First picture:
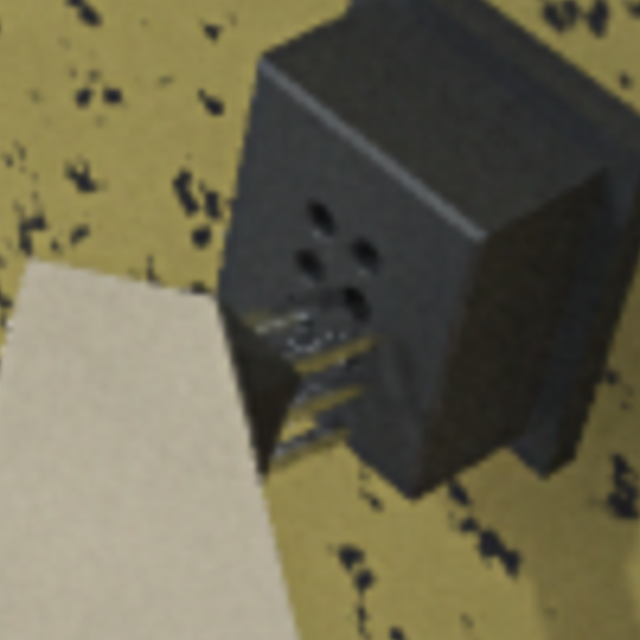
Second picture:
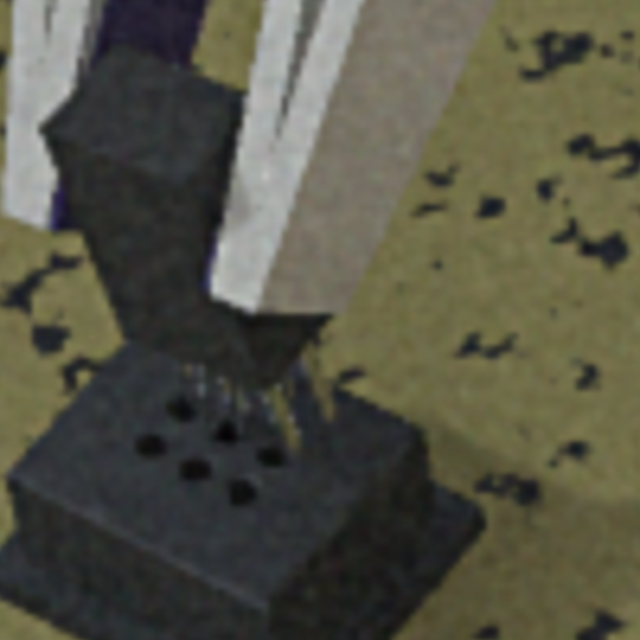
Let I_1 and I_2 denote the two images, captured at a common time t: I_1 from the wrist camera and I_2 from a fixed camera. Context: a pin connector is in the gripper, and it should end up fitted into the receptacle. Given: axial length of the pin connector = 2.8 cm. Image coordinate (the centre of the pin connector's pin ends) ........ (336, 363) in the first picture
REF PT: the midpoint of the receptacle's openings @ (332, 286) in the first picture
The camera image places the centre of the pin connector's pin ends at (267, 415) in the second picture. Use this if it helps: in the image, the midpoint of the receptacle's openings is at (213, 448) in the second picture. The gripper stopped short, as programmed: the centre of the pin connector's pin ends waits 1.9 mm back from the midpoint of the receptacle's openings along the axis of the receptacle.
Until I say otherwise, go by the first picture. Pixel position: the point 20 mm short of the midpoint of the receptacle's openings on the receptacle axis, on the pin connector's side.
(51, 442)
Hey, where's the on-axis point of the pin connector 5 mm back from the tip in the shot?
(271, 389)
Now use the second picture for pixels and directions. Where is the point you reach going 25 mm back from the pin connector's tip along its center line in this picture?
(162, 146)
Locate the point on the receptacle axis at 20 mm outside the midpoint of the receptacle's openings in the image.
(173, 253)
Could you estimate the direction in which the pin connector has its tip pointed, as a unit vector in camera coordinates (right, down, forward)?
[0.13, 0.61, 0.78]
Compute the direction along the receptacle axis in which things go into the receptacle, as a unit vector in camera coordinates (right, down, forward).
[-0.02, 0.55, 0.83]
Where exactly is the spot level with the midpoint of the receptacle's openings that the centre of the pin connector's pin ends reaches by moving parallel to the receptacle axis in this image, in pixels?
(271, 433)
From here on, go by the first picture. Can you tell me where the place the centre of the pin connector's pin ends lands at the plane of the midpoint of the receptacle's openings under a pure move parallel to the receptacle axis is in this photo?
(361, 348)
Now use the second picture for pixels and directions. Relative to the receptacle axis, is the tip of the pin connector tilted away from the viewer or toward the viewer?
toward
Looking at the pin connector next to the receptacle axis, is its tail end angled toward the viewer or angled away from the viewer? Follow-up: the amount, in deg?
away, 6°
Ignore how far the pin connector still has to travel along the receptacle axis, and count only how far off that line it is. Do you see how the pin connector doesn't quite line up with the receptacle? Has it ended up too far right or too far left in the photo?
It's ended up too far right.
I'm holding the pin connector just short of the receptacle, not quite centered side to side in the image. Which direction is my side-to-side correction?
Leftward.
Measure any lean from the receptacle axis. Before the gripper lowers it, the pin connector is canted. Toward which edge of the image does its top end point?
Left
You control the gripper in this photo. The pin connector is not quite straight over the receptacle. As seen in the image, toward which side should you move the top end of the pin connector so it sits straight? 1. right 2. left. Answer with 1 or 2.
1
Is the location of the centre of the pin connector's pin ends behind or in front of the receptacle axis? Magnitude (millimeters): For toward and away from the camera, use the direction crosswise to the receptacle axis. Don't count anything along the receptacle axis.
0 mm
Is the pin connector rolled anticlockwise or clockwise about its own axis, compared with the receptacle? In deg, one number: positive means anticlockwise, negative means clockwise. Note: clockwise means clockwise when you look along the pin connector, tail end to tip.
0
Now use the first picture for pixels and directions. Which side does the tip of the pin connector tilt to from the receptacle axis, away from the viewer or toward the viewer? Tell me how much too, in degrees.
away, 8°
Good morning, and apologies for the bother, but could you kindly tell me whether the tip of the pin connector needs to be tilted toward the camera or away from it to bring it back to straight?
Toward
